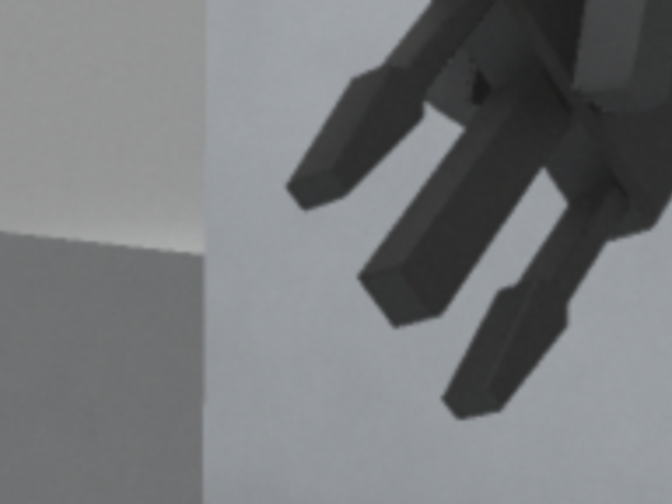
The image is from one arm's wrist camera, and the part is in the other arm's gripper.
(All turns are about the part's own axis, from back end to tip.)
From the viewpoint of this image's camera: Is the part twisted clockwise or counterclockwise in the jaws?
Counterclockwise
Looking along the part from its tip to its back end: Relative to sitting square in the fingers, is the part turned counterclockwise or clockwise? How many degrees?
Counterclockwise, 13 degrees
